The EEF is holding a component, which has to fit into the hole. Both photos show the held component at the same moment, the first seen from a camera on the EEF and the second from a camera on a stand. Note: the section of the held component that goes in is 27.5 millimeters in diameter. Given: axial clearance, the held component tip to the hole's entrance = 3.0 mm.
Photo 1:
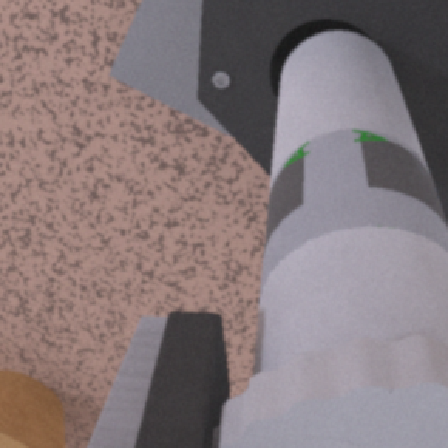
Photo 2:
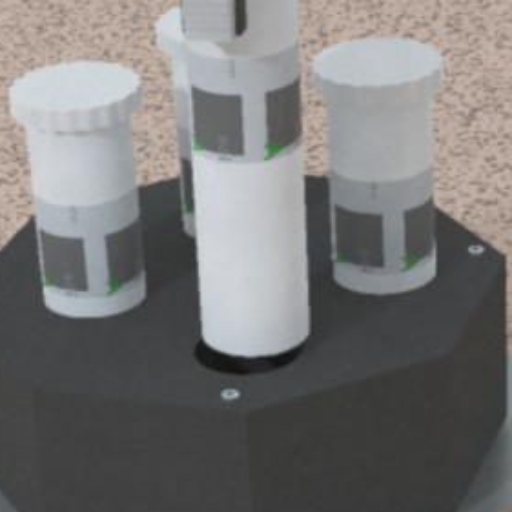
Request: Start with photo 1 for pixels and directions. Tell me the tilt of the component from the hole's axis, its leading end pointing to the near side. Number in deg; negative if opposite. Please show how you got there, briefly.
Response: If it were straight, the component would be seen about 21° from end-on
It's seen about 22° from end-on
Its tail end leans 22 - 21 = 1° to the far side, so its leading end points to the near side
=> 1
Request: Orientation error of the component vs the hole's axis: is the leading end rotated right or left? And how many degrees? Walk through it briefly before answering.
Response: Leading end at (337, 83)
50 mm back along its center line: (350, 191)
If it were straight, that would be at (349, 188)
The difference has a component of 1.0 px right
At about 5.85 px/mm, that's 1.0 / 5.85 = 0.2 mm
Its tail end leans asin(0.2 / 50) = 0° that way
=> 0°
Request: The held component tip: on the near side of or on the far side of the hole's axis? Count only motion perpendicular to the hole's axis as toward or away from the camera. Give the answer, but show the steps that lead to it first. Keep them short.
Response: Photo 1: leading end at (337, 83), hole at (326, 73)
Photo 2: leading end at (255, 334), hole at (248, 349)
Let g be the gap along the axis, d the offset away from photo 1's camera, and s the offset to the right in photo 1
s ≈ 2.4 mm
In photo 1 it looks 2.7 mm out along the axis: 0.34 g + 0.94 d - 0.02 s = 2.7
In photo 2 it looks 3.6 mm out along the axis: 0.89 g - 0.07 d + 0.46 s = 3.6
Solving: g = 3.0 mm, d = 1.9 mm
=> far side
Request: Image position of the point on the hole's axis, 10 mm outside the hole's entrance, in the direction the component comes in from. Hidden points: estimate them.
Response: (327, 88)
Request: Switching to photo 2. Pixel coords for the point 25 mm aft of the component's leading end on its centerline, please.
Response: (251, 246)
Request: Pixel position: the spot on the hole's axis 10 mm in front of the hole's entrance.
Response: (246, 314)
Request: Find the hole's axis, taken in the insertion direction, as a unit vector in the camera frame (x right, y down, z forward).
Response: [0.07, 0.86, 0.51]
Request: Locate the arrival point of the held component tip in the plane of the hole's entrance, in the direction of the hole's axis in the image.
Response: (256, 344)
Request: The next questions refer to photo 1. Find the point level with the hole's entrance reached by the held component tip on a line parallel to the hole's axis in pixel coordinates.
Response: (336, 79)
